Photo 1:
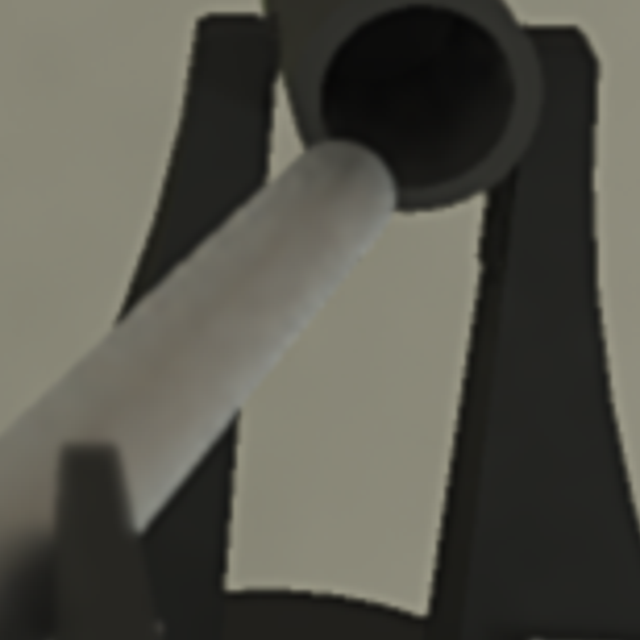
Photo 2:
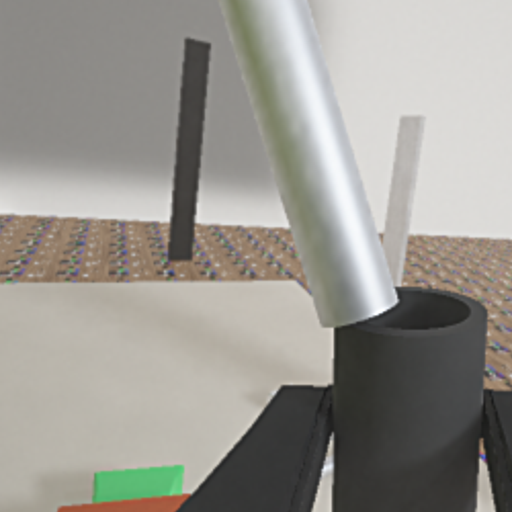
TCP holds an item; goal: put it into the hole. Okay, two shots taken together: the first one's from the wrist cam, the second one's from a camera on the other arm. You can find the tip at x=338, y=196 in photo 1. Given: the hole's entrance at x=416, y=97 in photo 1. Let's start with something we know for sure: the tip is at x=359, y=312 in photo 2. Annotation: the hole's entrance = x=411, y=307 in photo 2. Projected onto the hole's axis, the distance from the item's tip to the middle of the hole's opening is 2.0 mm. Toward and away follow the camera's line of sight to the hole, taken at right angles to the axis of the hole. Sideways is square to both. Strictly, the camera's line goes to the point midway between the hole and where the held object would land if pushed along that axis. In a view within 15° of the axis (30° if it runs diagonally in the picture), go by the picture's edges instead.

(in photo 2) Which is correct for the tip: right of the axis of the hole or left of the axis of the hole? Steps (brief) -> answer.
Tip at x=359, y=312, hole at x=411, y=307
Gap along the axis ≈ 2.0 mm
Pushed straight in, it lands at x=359, y=328
Its miss has a component of 51.0 px left
Scale that way ≈ 8.09 px/mm
Offset = 51.0 / 8.09 = 6.3 mm
Answer: Left
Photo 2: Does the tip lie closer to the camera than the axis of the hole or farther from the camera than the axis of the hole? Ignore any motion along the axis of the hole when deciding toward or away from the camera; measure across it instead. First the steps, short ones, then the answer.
Photo 2: tip at x=359, y=312, hole at x=411, y=307
Photo 1: tip at x=338, y=196, hole at x=416, y=97
Let g be the gap along the axis, d the offset away from photo 2's camera, and s the offset to the right in photo 2
s ≈ -6.3 mm
In photo 2 it looks -0.7 mm out along the axis: 0.95 g + 0.32 d + 0.02 s = -0.7
In photo 1 it looks 4.8 mm out along the axis: 0.33 g - 0.86 d + 0.4 s = 4.8
Solving: g = 2.0 mm, d = -7.7 mm
Answer: Closer
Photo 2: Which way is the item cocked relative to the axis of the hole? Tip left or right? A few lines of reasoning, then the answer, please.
Tip at x=359, y=312
30 mm back along its center line: x=281, y=56
If it were straight, that would be at x=364, y=39
The difference has a component of 87.6 px left
At about 9.37 px/mm, that's 87.6 / 9.37 = 9.3 mm
Its rear end leans asin(9.3 / 30) = 18° that way, so its tip points right
Answer: Right
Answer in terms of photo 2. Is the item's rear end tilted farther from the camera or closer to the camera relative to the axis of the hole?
Farther
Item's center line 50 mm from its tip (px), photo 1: x=171, y=374
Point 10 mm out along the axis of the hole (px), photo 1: x=434, y=137
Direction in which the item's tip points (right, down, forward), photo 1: [0.37, -0.22, 0.90]
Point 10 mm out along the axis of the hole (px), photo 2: x=413, y=233
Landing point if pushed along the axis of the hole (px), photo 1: x=335, y=187
